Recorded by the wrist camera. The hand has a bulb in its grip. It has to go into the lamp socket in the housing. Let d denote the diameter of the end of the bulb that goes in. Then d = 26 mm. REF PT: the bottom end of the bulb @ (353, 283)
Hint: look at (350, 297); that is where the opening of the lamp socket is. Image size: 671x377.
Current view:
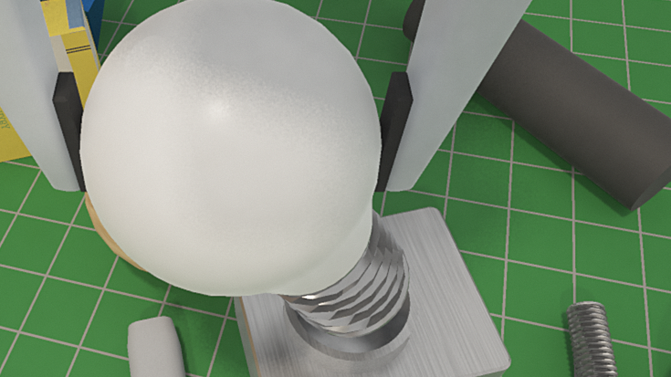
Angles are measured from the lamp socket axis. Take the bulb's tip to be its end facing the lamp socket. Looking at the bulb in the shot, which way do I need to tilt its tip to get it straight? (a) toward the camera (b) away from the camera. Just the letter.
a
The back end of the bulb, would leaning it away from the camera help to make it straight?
Yes
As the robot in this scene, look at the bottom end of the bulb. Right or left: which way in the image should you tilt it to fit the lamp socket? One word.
left
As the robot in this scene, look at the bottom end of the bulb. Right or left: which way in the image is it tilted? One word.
right
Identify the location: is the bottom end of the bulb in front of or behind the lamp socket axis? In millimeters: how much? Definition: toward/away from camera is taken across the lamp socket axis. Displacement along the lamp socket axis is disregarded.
in front, 0.3 mm
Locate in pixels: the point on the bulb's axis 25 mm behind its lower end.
(307, 233)
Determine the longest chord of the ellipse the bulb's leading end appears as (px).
108 px
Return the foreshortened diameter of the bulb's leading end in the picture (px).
94 px
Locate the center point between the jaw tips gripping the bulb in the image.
(232, 179)
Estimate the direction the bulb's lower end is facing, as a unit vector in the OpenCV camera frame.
[0.49, 0.46, 0.74]
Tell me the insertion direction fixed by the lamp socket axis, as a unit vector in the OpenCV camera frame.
[0.05, 0.55, 0.83]
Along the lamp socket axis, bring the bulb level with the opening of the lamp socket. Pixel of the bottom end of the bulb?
(350, 298)
